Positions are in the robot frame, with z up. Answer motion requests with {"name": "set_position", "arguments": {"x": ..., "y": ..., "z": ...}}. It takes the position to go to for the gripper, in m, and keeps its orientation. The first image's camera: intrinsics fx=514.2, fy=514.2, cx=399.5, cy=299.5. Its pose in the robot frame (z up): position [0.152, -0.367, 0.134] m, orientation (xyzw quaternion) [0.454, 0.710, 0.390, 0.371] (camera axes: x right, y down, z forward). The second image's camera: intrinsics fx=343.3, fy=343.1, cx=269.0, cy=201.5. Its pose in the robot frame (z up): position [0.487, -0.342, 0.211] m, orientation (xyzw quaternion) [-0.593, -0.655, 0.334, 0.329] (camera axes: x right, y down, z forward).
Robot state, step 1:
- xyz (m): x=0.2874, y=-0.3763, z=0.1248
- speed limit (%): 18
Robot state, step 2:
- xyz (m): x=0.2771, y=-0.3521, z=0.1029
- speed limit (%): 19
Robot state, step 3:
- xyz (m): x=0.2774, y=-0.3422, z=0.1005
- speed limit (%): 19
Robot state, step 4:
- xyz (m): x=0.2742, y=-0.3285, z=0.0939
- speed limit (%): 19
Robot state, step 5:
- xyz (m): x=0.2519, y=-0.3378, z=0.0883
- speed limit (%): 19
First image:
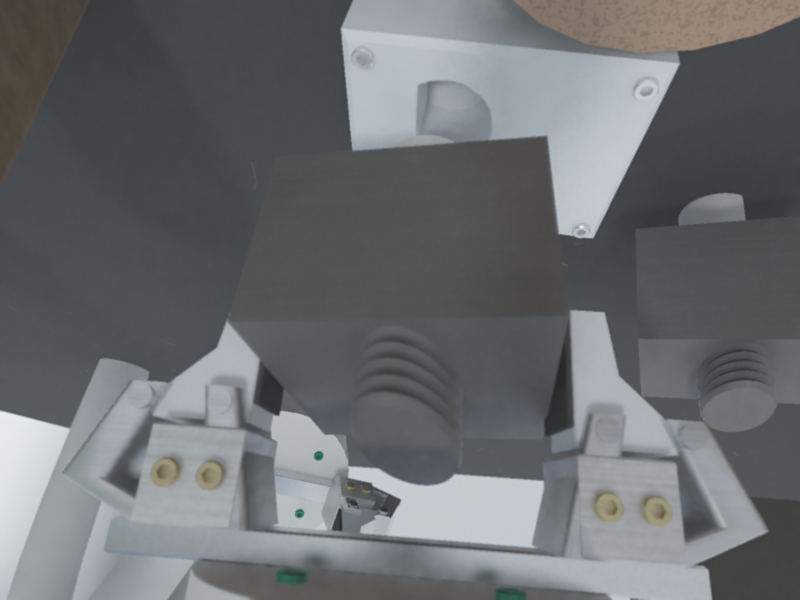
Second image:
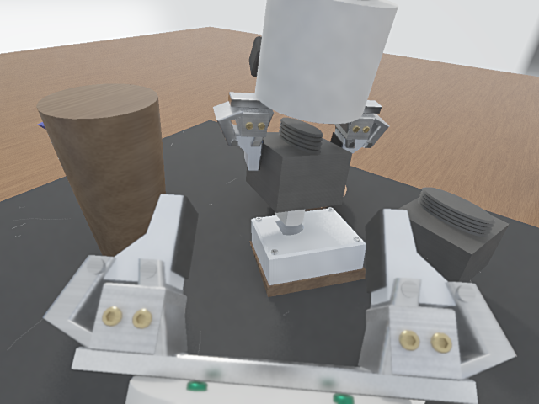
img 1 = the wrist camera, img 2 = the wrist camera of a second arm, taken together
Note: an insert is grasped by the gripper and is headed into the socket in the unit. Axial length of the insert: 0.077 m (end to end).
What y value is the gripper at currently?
-0.3378
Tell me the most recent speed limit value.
19%
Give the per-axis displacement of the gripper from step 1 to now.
x=-0.0355, y=0.0385, z=-0.0365
